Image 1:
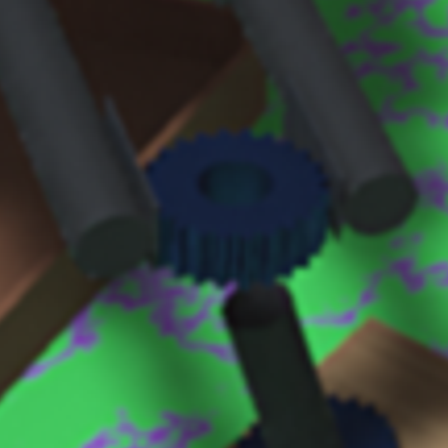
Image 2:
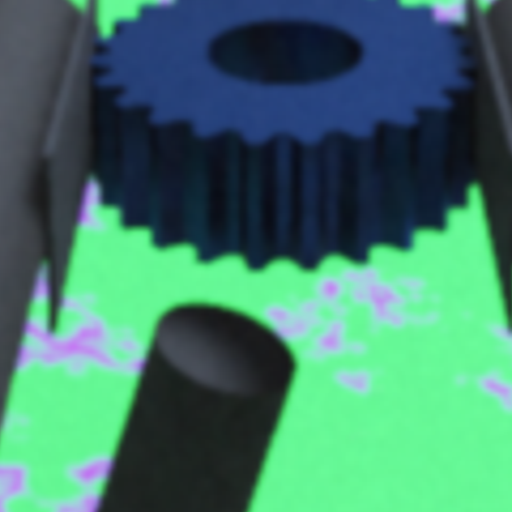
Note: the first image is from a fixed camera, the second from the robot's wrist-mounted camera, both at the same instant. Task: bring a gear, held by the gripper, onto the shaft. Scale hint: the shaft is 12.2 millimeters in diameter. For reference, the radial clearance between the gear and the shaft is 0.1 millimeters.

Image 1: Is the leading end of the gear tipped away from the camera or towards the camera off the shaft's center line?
towards
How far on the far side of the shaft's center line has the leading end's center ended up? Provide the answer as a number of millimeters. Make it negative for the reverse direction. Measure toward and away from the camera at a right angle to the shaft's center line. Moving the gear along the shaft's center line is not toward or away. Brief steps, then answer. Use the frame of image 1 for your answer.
Image 1: leading end at (232, 233), shaft at (256, 303)
Image 2: leading end at (285, 169), shaft at (226, 346)
Let g be the gap along the axis, d the offset away from image 1's camera, and s the offset to the right in image 1
s ≈ 0.0 mm
In image 1 it looks 12.0 mm out along the axis: 0.74 g + 0.67 d = 12.0
In image 2 it looks 13.8 mm out along the axis: 0.86 g - 0.51 d - 0.04 s = 13.8
Solving: g = 16.1 mm, d = 0.1 mm
=> 0.1
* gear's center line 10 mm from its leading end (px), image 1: (235, 183)
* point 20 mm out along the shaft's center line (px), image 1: (227, 216)
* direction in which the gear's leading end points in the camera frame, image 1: [-0.11, 0.87, 0.47]
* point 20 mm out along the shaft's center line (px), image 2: (299, 124)
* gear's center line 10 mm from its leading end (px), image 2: (285, 51)
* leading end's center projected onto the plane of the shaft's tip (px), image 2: (226, 346)
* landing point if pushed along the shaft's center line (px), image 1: (256, 303)
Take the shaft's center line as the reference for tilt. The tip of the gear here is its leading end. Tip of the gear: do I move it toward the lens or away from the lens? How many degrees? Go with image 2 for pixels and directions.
Toward the lens, 4°
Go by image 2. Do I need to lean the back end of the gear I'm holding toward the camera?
No.
